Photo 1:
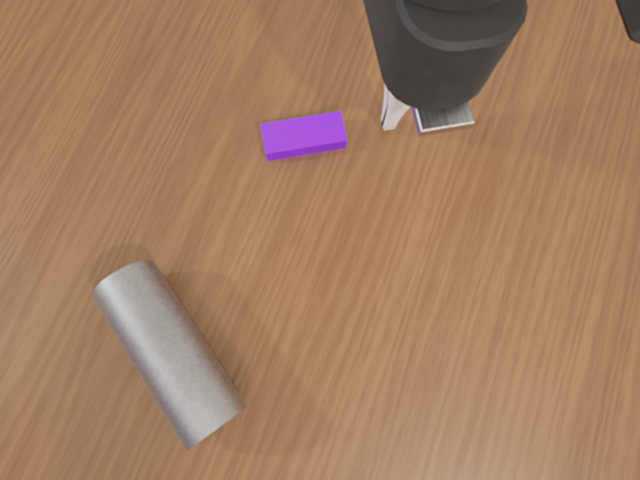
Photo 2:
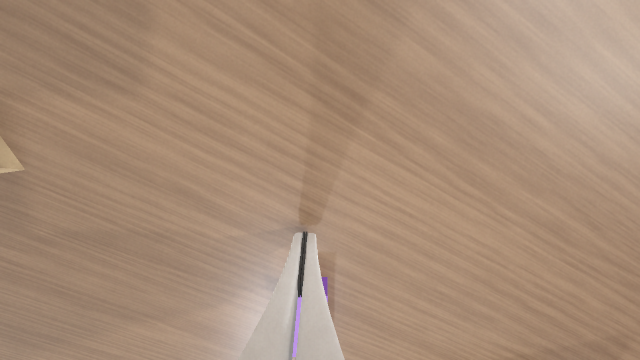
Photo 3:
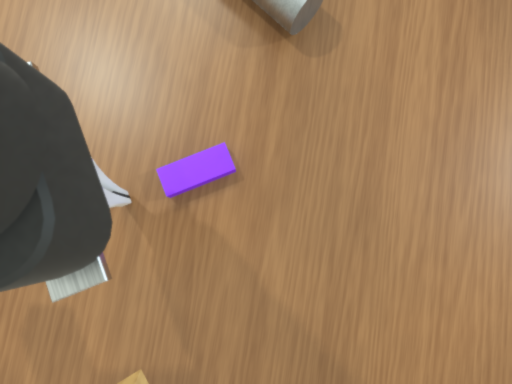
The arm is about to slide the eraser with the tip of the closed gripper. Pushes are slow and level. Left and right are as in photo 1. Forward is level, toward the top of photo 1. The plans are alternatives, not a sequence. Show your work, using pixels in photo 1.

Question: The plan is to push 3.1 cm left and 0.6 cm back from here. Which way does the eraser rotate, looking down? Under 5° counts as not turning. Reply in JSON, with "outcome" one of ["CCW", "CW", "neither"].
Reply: Center of mass: [303, 136]
Path: [387, 123] to [338, 132]
The line of the push goes through the center of mass.
That leaves almost no lever to turn it.
Answer: {"outcome": "neither"}

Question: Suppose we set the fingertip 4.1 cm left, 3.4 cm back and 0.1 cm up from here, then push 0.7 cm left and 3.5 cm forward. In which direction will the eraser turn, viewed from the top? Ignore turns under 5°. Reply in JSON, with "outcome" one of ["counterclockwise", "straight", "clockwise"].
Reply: Center of mass: [303, 136]
Path: [323, 174] to [313, 122]
Looking along the push, its line passes 0.7 cm right of the center of mass.
Pushing on the right turns it counterclockwise.
Answer: {"outcome": "counterclockwise"}

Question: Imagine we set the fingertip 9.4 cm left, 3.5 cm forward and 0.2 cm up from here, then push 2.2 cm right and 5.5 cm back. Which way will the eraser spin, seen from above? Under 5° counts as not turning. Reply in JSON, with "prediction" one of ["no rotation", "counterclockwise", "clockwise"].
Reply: Center of mass: [303, 136]
Path: [240, 70] to [272, 150]
Looking along the push, its line passes 2.2 cm right of the center of mass.
Pushing on the right turns it counterclockwise.
Answer: {"prediction": "counterclockwise"}
